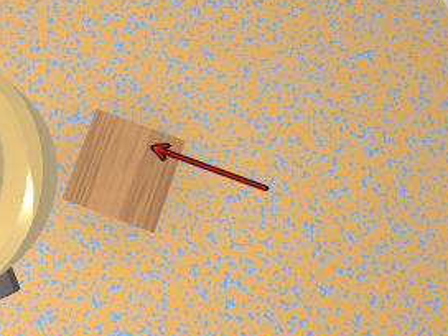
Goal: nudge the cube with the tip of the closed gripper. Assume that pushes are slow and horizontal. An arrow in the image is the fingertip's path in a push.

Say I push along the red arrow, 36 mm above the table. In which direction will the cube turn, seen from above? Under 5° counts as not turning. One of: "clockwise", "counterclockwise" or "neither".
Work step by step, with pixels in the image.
The push goes from (266, 188) to (153, 147).
In the image, it goes mostly left.
The center of mass is at (125, 171).
The push's line passes above the center of mass.
Pushing left, above the center of mass, turns it counterclockwise.
Answer: counterclockwise
